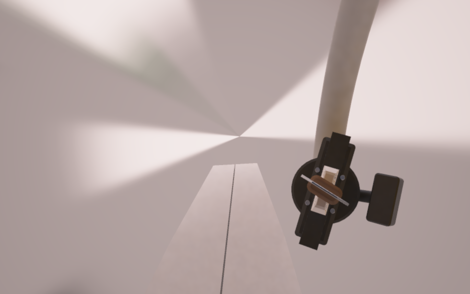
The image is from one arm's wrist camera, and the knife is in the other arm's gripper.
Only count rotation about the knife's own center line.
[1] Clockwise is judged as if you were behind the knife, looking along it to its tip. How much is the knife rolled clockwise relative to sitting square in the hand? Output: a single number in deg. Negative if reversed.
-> -15
